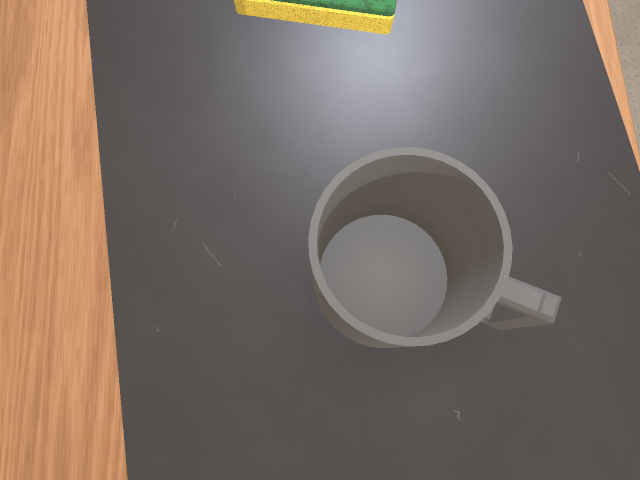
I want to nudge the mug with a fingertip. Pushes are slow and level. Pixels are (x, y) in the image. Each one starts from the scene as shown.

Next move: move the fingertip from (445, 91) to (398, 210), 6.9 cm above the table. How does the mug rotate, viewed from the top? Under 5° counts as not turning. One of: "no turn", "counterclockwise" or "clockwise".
counterclockwise

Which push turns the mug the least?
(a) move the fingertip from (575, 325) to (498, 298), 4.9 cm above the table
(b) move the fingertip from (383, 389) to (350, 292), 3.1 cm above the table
(a)
